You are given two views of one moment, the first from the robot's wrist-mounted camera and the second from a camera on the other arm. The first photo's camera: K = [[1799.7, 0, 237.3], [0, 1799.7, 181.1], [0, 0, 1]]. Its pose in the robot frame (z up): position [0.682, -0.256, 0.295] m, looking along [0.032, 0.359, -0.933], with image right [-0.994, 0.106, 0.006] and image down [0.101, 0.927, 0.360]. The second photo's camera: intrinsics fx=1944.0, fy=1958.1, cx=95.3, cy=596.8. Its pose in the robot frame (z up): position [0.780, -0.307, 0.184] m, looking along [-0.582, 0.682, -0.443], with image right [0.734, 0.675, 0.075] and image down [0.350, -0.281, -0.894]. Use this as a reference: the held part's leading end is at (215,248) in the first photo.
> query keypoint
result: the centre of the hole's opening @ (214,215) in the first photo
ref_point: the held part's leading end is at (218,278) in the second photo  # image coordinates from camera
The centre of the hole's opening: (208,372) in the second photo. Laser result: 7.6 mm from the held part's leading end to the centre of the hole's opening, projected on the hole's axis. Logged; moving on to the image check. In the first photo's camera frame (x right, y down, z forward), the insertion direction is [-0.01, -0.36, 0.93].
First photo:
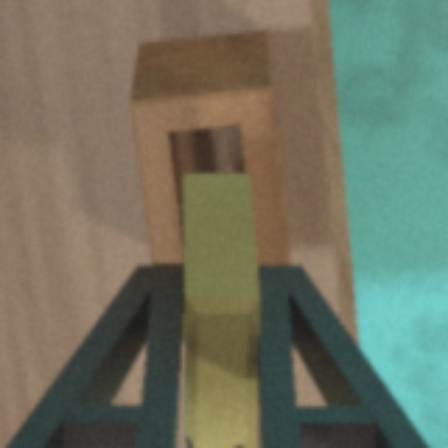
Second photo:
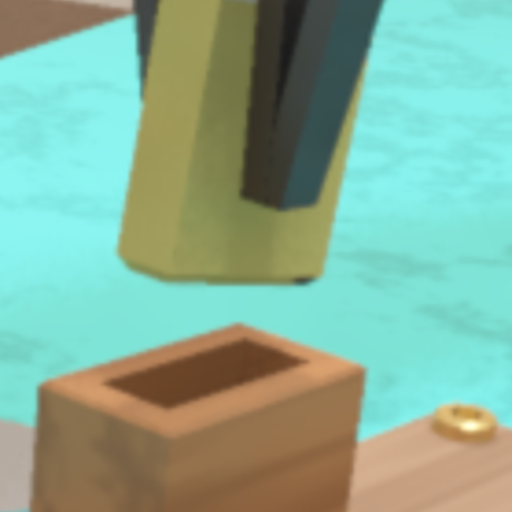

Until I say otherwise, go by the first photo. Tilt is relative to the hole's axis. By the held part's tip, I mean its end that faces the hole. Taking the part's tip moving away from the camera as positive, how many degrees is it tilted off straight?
-9°

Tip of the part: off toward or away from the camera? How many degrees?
Toward, 9°

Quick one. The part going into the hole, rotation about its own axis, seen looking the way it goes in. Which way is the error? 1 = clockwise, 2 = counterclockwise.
1

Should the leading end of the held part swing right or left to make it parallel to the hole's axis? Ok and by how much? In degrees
right, 2 degrees

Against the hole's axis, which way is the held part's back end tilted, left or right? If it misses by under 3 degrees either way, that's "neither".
neither
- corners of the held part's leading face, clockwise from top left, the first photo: (194,178), (238,177), (236,315), (193,315)
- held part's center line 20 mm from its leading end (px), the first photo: (221,374)
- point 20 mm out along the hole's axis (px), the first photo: (213,301)
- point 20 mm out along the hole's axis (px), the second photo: (234,118)
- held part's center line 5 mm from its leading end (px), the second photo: (231,214)
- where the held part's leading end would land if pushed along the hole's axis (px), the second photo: (209,371)
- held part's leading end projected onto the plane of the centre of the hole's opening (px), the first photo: (216,217)
